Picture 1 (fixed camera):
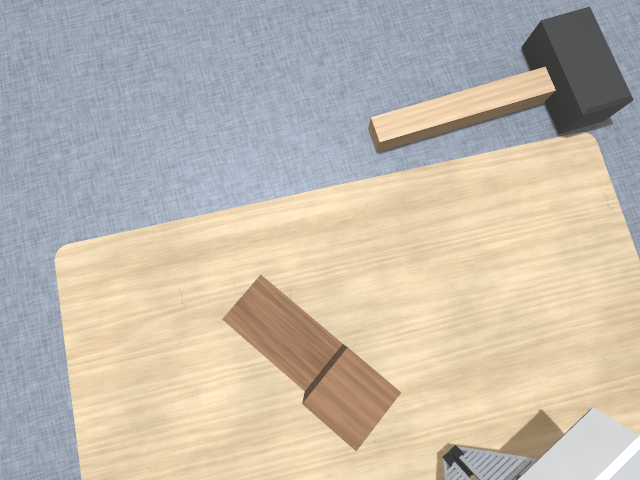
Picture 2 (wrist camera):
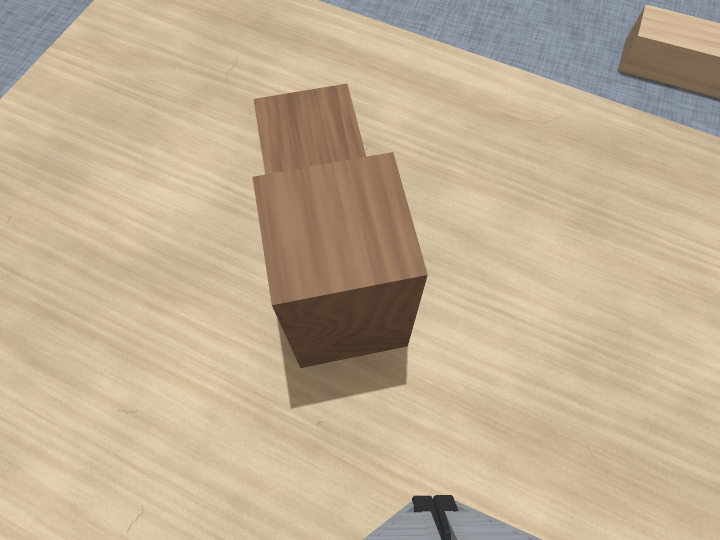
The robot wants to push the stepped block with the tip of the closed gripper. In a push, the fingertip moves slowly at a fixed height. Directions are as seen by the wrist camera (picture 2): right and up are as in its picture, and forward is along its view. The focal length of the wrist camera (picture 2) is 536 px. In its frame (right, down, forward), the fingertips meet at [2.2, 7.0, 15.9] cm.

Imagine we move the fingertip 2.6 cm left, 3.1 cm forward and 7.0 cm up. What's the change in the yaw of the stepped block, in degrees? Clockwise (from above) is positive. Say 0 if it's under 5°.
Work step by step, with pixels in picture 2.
The push goes from [432, 506] to [347, 270].
In picture 2, it goes mostly up.
The center of mass is at [332, 236]. Projected to the push's height, it's at [331, 227].
The push's line passes through the center of mass.
Pushing up, through the center of mass, slides it with almost no turn.
Answer: 0
